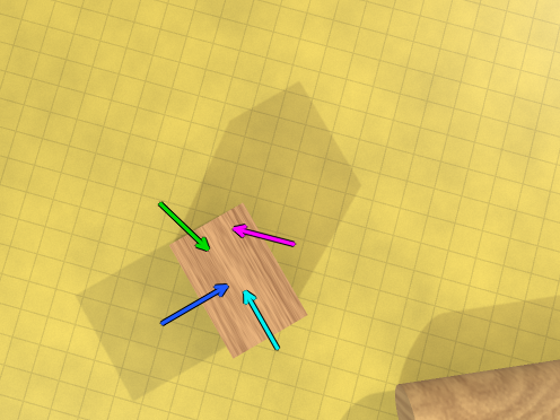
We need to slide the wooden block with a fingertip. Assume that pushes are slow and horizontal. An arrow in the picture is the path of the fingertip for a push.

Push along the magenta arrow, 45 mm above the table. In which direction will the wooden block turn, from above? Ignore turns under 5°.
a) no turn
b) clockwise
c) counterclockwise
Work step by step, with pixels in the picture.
The push goes from (293, 244) to (235, 228).
In the picture, it goes mostly left.
The center of mass is at (236, 276).
The push's line passes above the center of mass.
Pushing left, above the center of mass, turns it counterclockwise.
Answer: c
